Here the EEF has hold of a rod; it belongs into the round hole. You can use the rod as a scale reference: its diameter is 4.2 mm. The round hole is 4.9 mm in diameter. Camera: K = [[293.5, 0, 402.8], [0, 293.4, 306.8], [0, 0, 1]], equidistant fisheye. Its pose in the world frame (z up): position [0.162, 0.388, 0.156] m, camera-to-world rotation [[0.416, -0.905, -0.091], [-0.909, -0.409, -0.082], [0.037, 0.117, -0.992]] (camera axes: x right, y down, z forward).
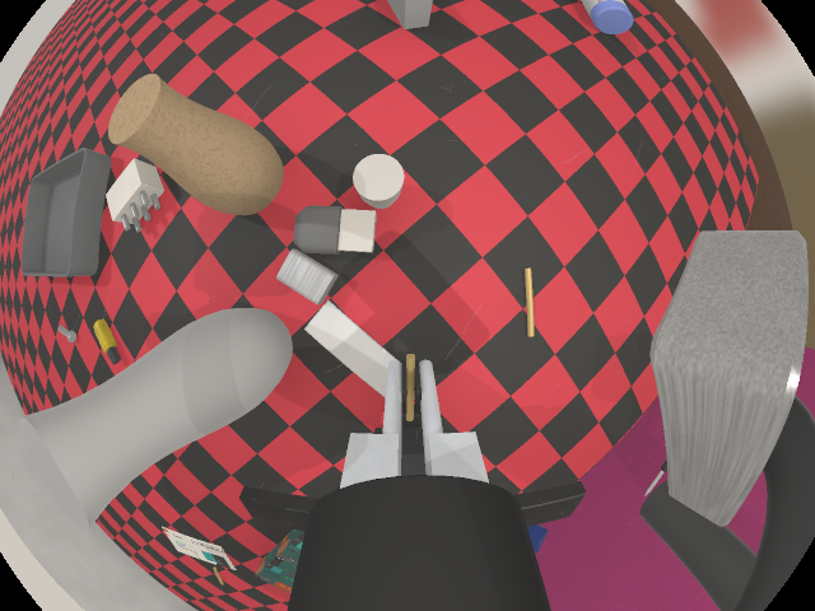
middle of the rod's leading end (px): (409, 418)
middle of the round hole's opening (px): (425, 430)
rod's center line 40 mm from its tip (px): (410, 356)
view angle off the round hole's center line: 60°
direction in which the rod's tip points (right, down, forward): [0.00, 0.94, 0.35]
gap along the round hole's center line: 7 mm
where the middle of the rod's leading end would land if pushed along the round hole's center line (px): (409, 429)
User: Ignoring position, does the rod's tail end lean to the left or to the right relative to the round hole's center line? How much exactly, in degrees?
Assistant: 0°
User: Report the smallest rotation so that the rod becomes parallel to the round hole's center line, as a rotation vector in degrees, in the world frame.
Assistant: [-5, 13, -2]
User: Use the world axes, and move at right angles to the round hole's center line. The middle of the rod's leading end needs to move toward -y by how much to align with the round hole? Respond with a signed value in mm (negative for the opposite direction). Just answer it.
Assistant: 8
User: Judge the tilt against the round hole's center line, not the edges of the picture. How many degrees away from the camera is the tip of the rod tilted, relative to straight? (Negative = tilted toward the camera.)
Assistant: 14°
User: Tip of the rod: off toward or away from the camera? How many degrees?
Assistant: Away, 14°
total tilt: 14°
